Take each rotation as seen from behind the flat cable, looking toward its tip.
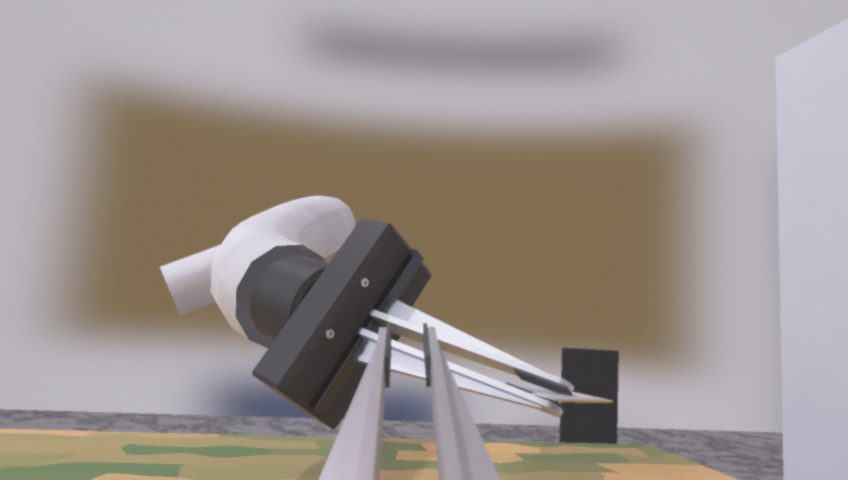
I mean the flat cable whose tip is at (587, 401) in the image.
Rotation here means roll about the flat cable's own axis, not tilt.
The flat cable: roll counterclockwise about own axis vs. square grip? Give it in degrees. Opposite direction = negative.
-32
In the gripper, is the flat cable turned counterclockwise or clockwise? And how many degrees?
32° clockwise
